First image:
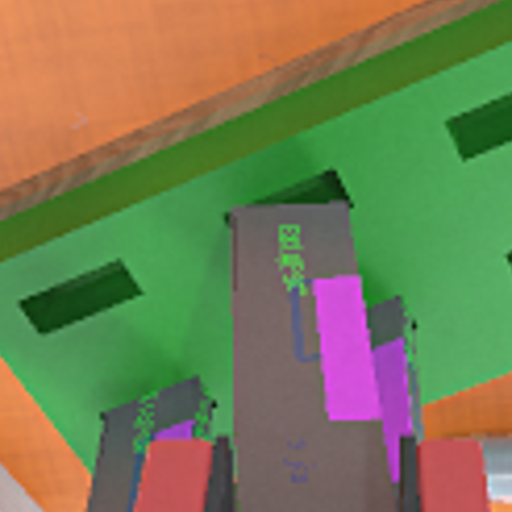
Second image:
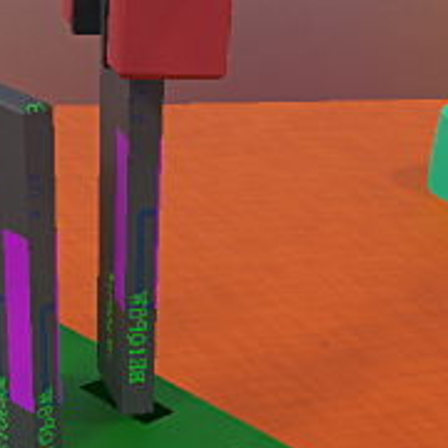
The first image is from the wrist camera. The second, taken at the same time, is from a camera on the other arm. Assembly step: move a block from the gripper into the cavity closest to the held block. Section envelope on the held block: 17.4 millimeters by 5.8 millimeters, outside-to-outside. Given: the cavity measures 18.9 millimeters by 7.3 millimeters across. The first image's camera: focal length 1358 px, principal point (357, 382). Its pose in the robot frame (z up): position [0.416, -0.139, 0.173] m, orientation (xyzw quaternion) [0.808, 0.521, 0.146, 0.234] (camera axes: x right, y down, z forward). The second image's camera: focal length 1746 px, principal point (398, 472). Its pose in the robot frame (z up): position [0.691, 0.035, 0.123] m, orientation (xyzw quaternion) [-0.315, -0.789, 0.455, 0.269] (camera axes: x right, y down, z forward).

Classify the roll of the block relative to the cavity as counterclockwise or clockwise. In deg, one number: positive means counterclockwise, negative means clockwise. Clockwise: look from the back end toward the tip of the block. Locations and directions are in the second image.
-25
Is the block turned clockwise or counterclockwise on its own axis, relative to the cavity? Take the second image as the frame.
clockwise
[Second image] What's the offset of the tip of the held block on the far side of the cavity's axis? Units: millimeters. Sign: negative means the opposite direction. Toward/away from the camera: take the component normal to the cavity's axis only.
0
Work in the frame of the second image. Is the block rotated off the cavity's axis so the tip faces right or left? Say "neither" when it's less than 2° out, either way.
neither
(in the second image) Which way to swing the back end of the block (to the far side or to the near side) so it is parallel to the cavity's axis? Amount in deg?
far side, 3°
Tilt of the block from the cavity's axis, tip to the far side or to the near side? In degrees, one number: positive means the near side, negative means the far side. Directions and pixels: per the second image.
-3
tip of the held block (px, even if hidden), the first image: (289, 219)
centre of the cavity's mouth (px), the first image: (288, 211)
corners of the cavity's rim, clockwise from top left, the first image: (221, 215), (334, 167), (354, 206), (243, 252)
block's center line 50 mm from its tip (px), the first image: (307, 423)
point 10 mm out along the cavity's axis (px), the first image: (287, 245)
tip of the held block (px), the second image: (124, 392)
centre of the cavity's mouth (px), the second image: (126, 399)
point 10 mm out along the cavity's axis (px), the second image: (126, 351)
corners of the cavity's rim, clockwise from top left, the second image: (78, 387), (108, 375), (175, 412), (145, 424)
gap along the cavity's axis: 2 mm
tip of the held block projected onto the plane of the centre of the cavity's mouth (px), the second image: (124, 400)
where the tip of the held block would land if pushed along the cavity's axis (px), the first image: (289, 213)
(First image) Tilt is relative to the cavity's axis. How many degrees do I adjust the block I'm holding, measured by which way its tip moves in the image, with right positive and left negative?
3°
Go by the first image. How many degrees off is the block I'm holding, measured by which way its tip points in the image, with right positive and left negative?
-3°
